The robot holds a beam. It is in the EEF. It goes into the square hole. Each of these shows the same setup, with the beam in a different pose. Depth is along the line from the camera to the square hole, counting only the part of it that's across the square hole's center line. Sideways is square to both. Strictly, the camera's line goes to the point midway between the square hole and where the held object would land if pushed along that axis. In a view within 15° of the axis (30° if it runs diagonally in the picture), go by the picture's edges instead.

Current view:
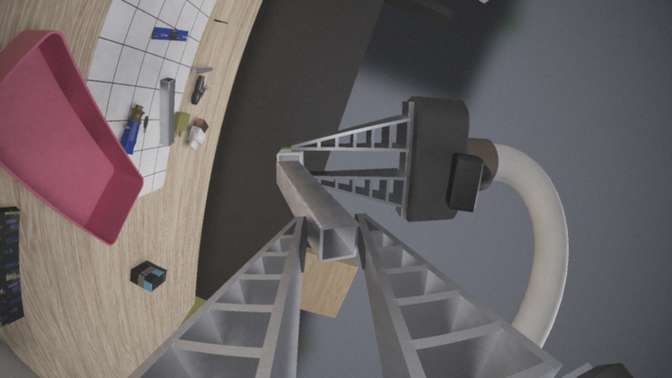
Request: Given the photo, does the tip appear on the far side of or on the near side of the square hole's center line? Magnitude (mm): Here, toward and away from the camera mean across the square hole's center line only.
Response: 1.5 mm to the near side
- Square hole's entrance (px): [289, 165]
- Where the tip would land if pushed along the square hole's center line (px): [291, 164]

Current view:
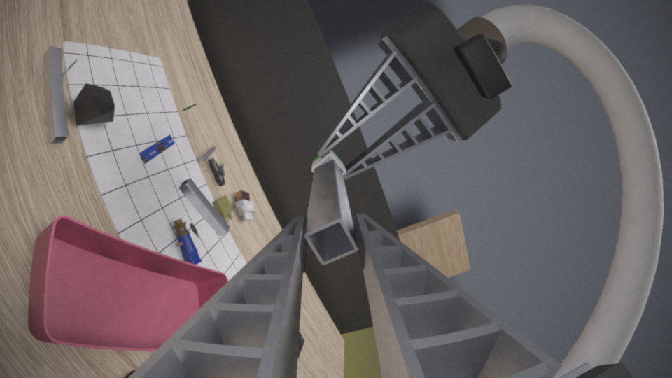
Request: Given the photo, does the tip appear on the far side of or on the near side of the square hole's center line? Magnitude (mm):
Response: 0.0 mm
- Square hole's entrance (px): [328, 170]
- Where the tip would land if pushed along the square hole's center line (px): [328, 170]

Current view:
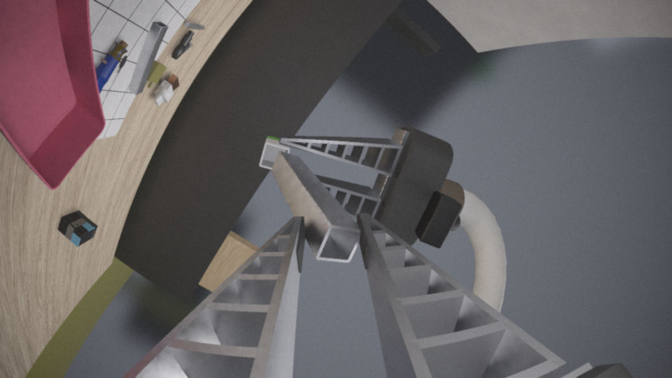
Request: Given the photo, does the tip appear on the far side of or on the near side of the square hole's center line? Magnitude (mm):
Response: 1.1 mm to the far side
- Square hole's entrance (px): [274, 157]
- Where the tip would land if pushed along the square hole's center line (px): [285, 158]
